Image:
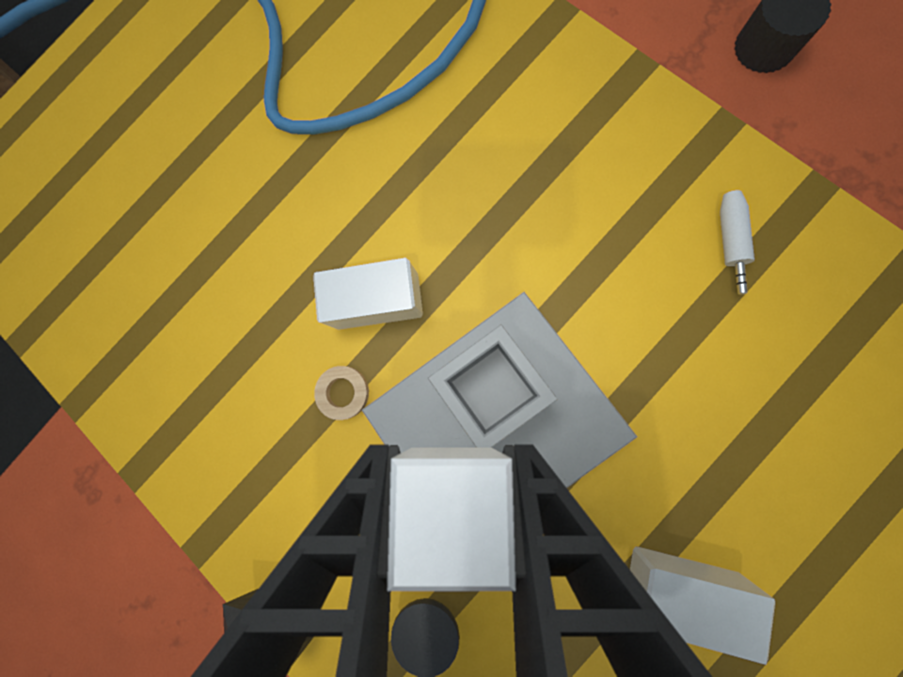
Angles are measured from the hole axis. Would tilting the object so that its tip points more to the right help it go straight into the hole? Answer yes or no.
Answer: yes

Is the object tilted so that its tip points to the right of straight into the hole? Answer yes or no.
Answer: no

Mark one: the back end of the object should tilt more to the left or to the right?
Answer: left

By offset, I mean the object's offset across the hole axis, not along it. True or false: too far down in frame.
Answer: True

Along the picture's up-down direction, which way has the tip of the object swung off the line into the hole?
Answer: Downward

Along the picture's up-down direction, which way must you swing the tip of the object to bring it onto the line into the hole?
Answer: Upward

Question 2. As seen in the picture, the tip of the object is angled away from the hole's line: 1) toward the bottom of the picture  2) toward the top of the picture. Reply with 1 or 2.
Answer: 1

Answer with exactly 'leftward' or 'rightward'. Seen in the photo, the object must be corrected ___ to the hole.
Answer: rightward

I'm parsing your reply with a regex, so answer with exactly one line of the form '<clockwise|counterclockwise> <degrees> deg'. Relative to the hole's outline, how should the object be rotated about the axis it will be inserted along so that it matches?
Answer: counterclockwise 35 deg

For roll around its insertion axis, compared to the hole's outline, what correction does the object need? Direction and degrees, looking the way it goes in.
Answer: Counterclockwise 35°

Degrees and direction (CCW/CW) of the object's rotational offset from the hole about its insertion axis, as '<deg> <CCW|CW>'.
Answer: 35 CW
